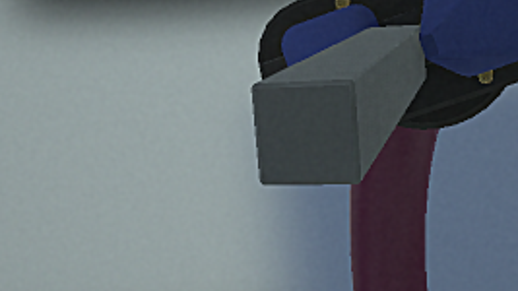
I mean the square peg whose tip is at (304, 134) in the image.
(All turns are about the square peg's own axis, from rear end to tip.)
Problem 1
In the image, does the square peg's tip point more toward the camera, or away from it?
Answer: Toward

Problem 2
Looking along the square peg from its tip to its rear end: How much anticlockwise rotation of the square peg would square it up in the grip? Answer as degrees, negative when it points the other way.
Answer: 16
